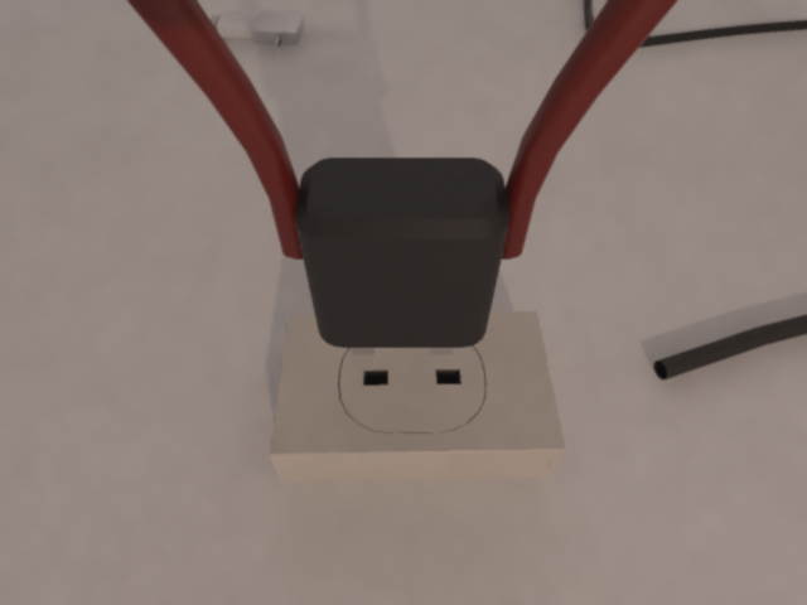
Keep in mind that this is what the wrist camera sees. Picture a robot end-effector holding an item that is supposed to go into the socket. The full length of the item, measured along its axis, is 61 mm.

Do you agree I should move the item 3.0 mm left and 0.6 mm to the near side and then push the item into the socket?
Not yet. That move goes the wrong way. Shift the item 3.0 mm right and 0.6 mm to the near side. Then push it straight in.
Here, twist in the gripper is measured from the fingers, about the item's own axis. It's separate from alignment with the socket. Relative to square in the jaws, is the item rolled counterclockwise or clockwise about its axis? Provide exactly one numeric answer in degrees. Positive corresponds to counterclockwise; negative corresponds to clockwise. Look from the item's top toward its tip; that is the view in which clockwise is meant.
0
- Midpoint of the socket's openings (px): [412, 377]
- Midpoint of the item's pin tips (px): [402, 349]
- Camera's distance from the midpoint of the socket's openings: 17.0 cm
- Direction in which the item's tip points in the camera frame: [0.00, 0.61, 0.79]
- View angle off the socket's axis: 29°
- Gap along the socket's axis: 14.4 mm
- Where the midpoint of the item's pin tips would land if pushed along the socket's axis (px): [402, 375]
